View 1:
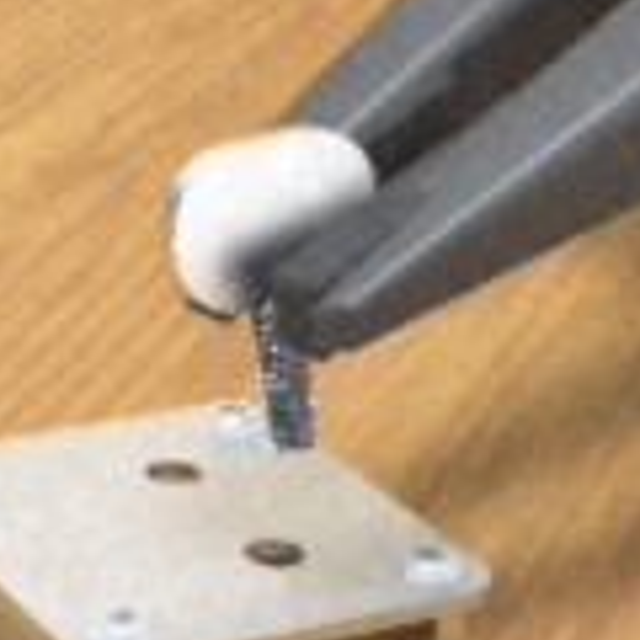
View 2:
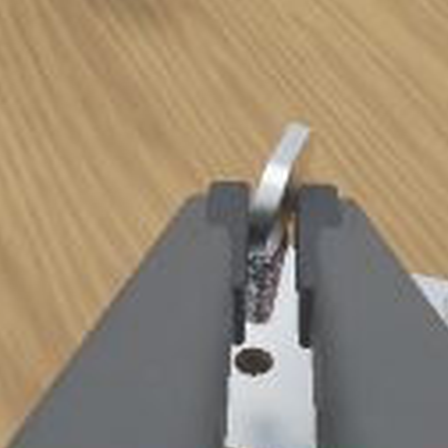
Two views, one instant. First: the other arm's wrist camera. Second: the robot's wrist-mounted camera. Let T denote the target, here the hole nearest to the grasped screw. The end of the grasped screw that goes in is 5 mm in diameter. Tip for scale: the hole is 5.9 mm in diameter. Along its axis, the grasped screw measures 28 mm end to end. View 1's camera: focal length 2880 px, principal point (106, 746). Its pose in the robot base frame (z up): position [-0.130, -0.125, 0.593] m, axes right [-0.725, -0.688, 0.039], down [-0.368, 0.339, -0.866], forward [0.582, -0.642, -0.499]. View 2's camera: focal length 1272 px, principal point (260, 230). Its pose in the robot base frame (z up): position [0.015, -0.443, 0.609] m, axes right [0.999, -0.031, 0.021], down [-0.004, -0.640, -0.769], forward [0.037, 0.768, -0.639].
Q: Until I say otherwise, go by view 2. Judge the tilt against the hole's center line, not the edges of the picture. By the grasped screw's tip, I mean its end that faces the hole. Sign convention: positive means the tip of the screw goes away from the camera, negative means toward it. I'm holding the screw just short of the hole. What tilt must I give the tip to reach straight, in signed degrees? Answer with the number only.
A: 4
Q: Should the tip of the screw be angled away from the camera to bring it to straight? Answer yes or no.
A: yes
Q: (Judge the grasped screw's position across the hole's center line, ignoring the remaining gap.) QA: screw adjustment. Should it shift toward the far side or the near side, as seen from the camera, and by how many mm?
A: Far side, 1.2 mm
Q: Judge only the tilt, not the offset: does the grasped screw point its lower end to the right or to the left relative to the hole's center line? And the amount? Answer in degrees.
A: left, 8°
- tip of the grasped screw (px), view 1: (291, 445)
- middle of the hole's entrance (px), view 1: (274, 553)
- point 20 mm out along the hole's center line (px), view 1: (290, 350)
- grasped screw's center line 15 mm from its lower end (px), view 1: (275, 287)
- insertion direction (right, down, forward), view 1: [-0.04, 0.87, 0.50]
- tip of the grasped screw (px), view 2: (254, 314)
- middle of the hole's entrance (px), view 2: (253, 361)
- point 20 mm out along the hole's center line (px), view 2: (256, 257)
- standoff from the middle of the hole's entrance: 10.5 mm
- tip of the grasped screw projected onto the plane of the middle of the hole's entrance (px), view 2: (253, 367)
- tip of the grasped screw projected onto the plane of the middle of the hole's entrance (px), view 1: (282, 549)
